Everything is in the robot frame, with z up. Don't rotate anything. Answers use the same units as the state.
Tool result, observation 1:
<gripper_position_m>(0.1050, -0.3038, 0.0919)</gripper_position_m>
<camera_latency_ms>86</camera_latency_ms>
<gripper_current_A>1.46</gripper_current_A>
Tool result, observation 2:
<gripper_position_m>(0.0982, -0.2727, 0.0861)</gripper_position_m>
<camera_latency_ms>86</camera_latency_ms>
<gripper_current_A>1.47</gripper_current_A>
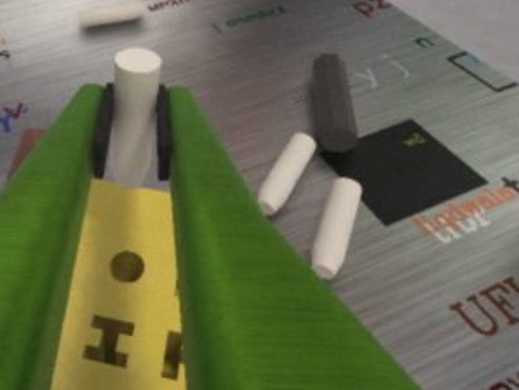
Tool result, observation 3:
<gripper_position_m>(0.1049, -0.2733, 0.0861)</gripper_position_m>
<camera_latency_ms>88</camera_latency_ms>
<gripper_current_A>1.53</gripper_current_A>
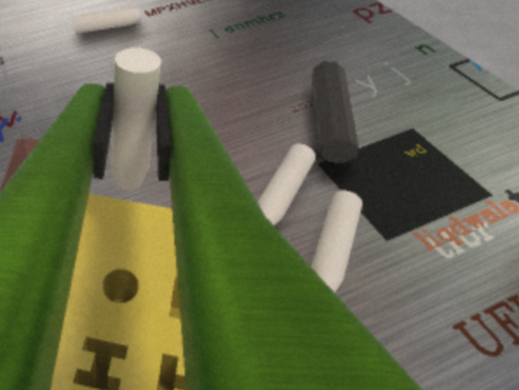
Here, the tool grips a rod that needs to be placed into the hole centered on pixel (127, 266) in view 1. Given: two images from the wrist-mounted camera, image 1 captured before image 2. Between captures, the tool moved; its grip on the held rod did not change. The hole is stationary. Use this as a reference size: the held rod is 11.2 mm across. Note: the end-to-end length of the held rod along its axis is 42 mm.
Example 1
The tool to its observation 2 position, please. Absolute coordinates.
(0.0982, -0.2727, 0.0861)
